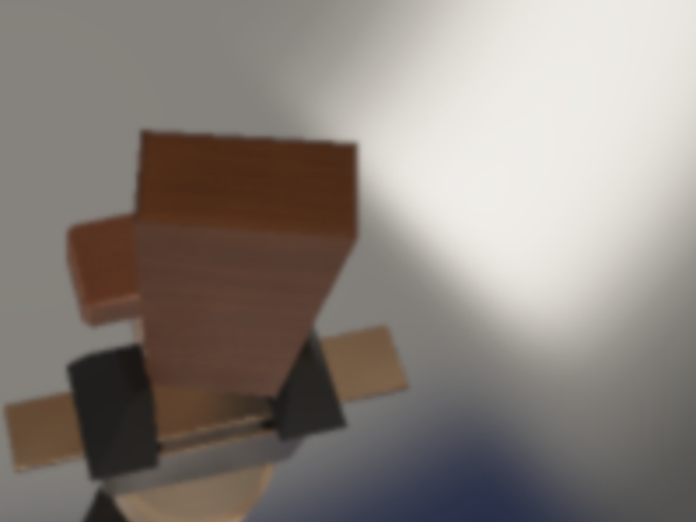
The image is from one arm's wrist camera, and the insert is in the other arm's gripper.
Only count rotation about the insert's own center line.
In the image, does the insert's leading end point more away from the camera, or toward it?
toward
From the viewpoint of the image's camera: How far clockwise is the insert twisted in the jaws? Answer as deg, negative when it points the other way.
18.1
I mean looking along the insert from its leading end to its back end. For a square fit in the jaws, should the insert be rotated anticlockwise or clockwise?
anticlockwise
